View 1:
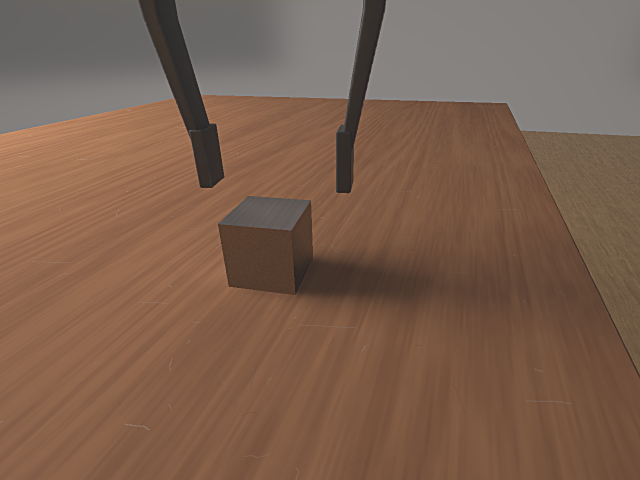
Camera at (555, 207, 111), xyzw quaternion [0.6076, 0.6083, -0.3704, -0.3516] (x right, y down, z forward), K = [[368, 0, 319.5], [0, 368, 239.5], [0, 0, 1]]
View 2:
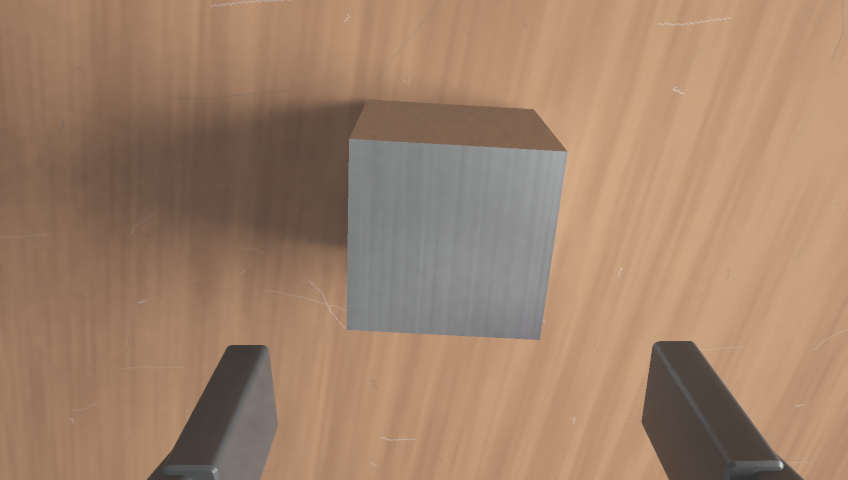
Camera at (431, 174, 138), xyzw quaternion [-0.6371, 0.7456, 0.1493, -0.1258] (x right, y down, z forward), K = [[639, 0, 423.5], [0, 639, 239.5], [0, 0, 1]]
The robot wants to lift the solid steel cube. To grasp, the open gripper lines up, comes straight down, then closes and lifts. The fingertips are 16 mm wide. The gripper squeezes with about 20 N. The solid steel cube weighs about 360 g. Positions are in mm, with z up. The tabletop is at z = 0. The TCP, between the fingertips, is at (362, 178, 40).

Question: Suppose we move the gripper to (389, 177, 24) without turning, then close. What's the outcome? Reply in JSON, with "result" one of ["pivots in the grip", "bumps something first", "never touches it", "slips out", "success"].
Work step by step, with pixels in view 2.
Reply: Open fingertips: (264, 215) and (622, 212)
Their height above the table: 24 mm
Way in: clear.
The fingers overlap it by 12 mm from their tips.
Width at the pads: 36 mm
Once gripped, the pads press on it head-on.
Weight: about 360 g
Center of mass: (447, 210), 2 mm horizontally from the middle of where it's gripped
The pads can hold that.
Answer: {"result": "success"}

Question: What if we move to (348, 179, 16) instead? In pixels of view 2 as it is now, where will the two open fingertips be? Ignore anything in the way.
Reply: (310, 370) and (610, 367)

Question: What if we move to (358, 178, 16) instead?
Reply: (302, 333) and (610, 330)

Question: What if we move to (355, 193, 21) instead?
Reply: (237, 365) and (550, 363)
